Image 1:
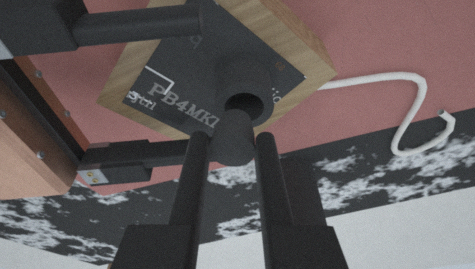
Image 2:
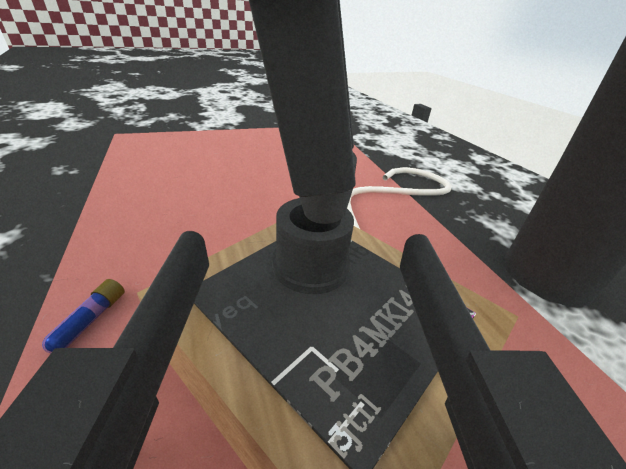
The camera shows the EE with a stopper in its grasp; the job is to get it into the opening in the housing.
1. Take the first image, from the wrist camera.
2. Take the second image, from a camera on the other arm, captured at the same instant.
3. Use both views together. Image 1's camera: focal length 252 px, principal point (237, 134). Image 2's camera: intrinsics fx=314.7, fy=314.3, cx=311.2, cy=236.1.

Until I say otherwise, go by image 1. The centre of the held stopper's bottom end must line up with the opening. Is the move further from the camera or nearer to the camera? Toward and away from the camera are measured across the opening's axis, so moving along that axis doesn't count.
nearer
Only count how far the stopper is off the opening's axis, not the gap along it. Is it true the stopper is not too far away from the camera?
No
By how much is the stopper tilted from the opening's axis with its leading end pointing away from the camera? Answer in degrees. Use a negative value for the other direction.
5.5
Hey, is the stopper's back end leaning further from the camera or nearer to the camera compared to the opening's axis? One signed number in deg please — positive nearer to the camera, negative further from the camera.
5.5
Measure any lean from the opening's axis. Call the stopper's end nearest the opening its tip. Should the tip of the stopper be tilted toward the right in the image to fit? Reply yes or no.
no
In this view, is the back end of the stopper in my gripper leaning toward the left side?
Yes
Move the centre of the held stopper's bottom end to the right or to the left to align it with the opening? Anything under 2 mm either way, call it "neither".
right
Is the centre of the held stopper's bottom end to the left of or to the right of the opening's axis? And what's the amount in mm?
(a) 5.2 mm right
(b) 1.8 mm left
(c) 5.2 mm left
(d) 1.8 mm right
c
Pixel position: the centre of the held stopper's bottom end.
(235, 121)
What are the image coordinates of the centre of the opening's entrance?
(244, 108)
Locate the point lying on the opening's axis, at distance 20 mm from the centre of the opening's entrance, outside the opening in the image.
(244, 132)
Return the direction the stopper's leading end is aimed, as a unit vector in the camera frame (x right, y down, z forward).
[0.08, -0.68, 0.73]
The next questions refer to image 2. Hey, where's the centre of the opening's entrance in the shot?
(315, 216)
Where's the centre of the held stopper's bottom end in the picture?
(324, 210)
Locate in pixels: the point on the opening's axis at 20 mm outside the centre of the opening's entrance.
(318, 179)
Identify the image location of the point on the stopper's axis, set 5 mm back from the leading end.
(324, 201)
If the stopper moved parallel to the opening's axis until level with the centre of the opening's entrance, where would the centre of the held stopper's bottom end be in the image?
(323, 223)
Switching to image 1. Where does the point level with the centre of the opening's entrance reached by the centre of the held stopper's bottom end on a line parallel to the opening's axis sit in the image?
(235, 113)
